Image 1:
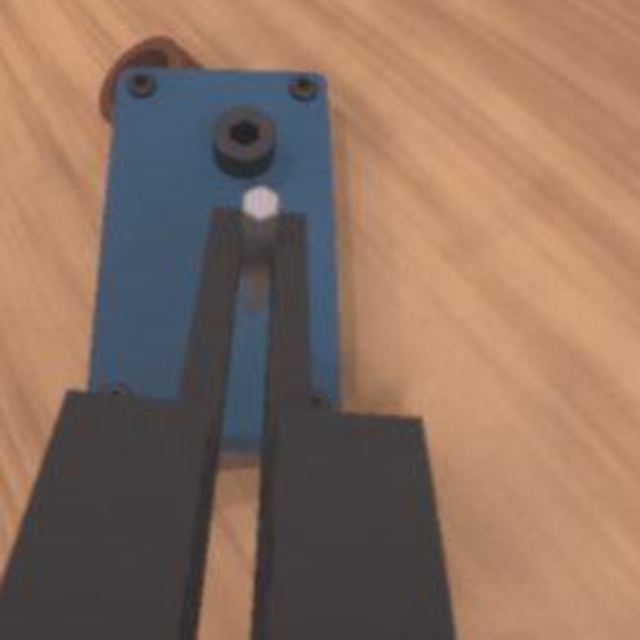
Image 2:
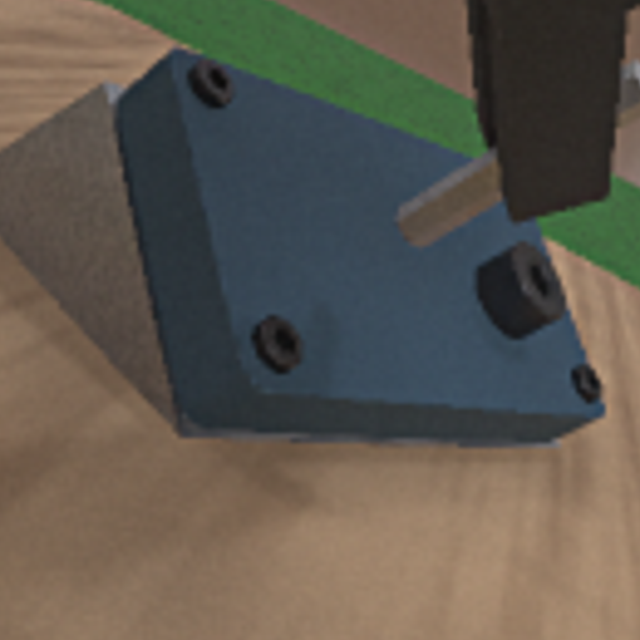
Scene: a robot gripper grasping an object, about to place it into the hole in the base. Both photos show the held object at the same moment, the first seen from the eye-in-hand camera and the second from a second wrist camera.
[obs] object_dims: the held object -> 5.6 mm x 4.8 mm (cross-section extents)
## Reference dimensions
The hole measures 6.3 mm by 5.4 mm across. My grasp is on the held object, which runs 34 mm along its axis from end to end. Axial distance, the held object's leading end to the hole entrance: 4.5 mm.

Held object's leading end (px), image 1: (251, 302)
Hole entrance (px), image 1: (244, 131)
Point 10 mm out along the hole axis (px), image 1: (245, 101)
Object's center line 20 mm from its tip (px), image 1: (256, 249)
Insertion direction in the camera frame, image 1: [0.01, 0.48, 0.88]
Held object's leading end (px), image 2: (408, 229)
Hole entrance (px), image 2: (542, 279)
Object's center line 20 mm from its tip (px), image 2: (544, 145)
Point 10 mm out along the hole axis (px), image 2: (597, 248)
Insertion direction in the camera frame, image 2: [-0.80, 0.42, 0.43]
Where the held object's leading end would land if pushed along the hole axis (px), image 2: (380, 246)
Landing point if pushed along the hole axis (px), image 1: (251, 312)

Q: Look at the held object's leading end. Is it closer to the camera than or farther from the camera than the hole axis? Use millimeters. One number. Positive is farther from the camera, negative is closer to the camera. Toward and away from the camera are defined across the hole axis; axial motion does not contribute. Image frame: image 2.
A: -36.0

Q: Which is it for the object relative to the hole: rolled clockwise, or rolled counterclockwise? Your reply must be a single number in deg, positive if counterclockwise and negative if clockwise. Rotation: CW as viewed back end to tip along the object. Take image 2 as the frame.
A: -4

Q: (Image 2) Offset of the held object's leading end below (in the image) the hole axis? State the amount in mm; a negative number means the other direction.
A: -14.5
